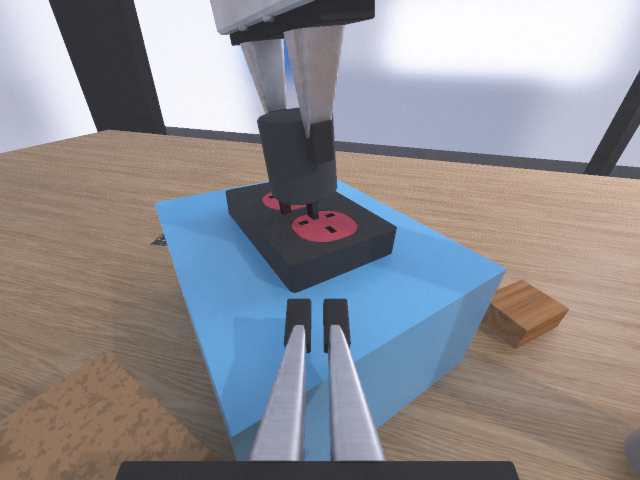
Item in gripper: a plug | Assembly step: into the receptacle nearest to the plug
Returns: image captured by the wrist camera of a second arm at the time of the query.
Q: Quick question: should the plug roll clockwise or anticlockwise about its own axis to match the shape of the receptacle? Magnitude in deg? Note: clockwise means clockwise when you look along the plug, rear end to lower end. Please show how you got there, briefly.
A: Across its lower end, its midline runs from (288,220) to (324,206)
Matched to the receptacle, that would run from (288,220) to (324,206)
So it's rolled about 0°
Final answer: 0°
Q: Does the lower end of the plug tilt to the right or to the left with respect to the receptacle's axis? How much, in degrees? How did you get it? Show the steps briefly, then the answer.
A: Lower end at (307,213)
50 mm back along its center line: (297,136)
If it were straight, that would be at (308,135)
The difference has a component of 10.5 px to the left
At about 1.74 px/mm, that's 10.5 / 1.74 = 6.0 mm
Its rear end leans asin(6.0 / 50) = 7° that way, so its lower end points to the right
Final answer: right, 7°
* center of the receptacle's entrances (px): (324,224)
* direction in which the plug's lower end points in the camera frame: [0.09, 0.83, 0.55]
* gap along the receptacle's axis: 8.4 mm
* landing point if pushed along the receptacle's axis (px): (307,224)
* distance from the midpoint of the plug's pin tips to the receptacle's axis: 11.9 mm
